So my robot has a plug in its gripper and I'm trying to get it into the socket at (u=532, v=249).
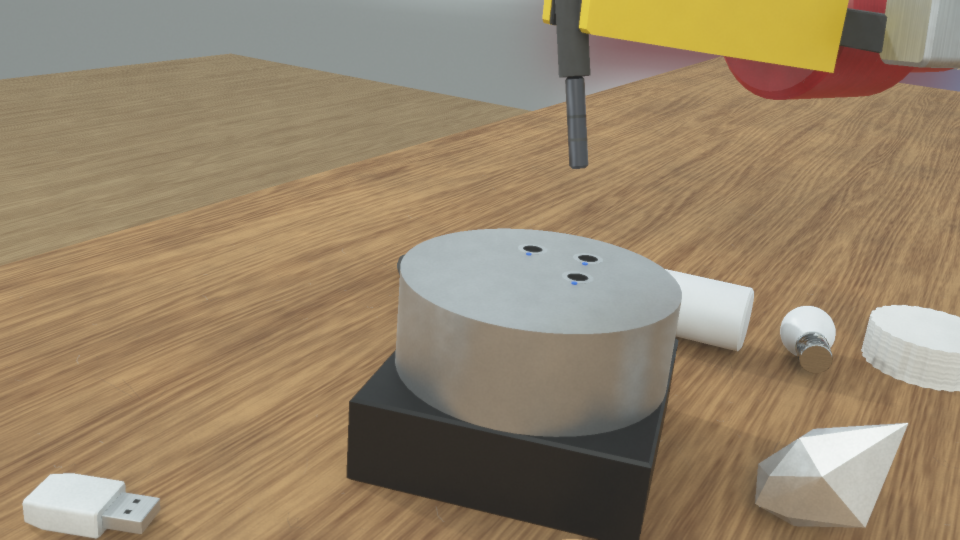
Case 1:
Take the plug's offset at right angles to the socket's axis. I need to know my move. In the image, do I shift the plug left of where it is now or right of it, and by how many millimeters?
Left of it, 12.6 mm
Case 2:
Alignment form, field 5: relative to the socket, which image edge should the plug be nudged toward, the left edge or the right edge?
Left edge
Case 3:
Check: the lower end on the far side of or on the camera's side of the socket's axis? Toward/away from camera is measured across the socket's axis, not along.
Camera's side
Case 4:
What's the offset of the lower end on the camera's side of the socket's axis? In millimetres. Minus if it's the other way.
14.7
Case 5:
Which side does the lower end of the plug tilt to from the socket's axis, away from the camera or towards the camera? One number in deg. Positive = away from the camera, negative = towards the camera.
-11
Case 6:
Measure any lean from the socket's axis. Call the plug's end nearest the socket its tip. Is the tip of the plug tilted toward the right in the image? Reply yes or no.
yes
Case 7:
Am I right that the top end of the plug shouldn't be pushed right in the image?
No
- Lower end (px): [578, 168]
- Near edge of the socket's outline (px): [532, 252]
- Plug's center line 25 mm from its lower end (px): [575, 91]
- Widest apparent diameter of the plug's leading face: 13 px
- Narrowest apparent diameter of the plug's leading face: 1 px
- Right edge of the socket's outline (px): [542, 250]
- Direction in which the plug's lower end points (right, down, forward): [0.06, 0.99, 0.15]
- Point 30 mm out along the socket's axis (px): [541, 168]
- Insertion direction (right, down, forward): [-0.08, 0.93, 0.35]
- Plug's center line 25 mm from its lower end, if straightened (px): [588, 93]
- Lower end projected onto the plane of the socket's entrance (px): [566, 267]
